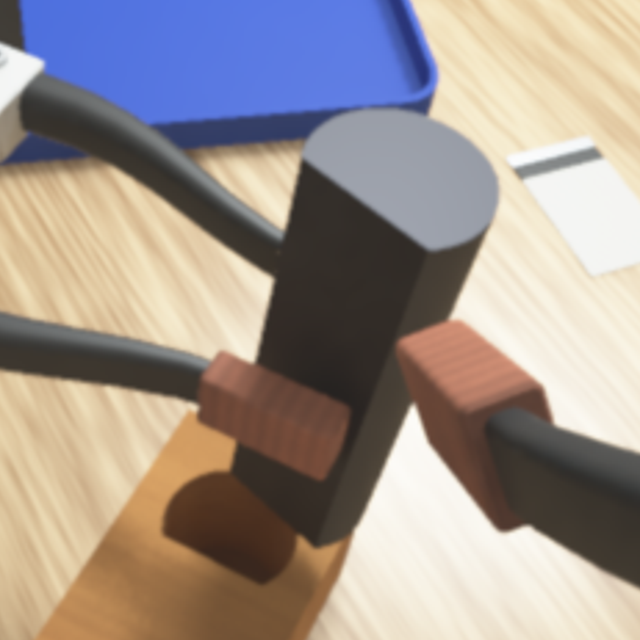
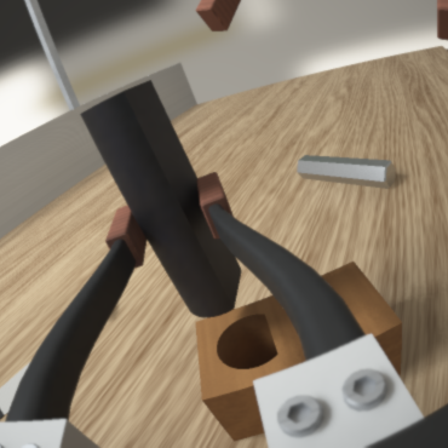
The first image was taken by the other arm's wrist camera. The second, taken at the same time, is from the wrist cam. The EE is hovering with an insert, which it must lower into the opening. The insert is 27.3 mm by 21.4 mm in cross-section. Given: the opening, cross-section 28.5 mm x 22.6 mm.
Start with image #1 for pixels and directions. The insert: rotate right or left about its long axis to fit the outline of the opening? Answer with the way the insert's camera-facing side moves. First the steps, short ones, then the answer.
Across its bottom, its midline runs from (247, 442) to (351, 533)
Matched to the opening, that would run from (236, 455) to (362, 519)
So it's rolled about 17° left
So: right
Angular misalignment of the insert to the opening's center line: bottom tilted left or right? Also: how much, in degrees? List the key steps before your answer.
Bottom at (298, 486)
50 mm back along its center line: (352, 322)
If it were straight, that would be at (333, 328)
The difference has a component of 17.8 px right
At about 6.45 px/mm, that's 17.8 / 6.45 = 2.8 mm
Its back end leans asin(2.8 / 50) = 3° that way, so its bottom points left
So: left, 3°
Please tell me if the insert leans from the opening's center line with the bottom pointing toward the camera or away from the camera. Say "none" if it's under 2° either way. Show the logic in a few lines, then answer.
If it were straight, the insert would be seen about 30° from end-on
It's seen about 33° from end-on
Its back end leans 33 - 30 = 3° away from the camera, so its bottom points toward the camera
So: toward
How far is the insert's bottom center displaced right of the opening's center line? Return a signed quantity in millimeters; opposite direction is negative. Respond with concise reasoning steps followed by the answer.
Bottom at (298, 486), opening at (229, 528)
Gap along the axis ≈ 20.0 mm
Pushed straight in, it lands at (287, 534)
Its miss has a component of 58.1 px right
Scale that way ≈ 4.86 px/mm
Offset = 58.1 / 4.86 = 12.0 mm
So: 12.0
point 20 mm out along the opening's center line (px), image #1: (236, 480)
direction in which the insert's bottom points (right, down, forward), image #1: [-0.08, 0.58, 0.81]
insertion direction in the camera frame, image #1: [-0.02, 0.56, 0.83]
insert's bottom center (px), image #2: (219, 292)
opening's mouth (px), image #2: (250, 340)
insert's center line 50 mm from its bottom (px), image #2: (160, 180)
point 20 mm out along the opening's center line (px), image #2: (235, 306)
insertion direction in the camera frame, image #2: [0.36, 0.88, 0.31]
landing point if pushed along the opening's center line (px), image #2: (235, 325)
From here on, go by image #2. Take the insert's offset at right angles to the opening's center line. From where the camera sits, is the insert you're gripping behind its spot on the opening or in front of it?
Behind
